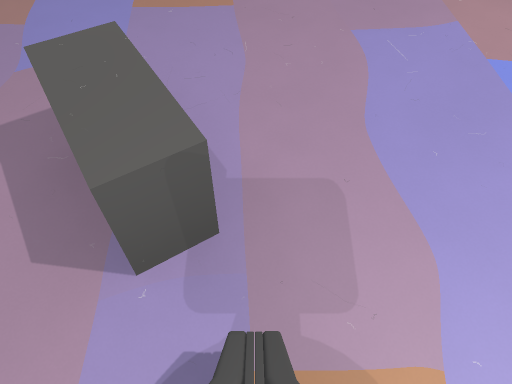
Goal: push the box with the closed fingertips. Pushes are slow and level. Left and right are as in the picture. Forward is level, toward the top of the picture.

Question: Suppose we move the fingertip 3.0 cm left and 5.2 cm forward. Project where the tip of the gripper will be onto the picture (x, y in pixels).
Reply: (161, 199)

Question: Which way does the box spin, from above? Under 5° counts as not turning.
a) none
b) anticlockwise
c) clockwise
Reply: a

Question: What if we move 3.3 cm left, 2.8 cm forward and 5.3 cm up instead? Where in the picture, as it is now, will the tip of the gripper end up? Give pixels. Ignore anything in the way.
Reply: (65, 128)
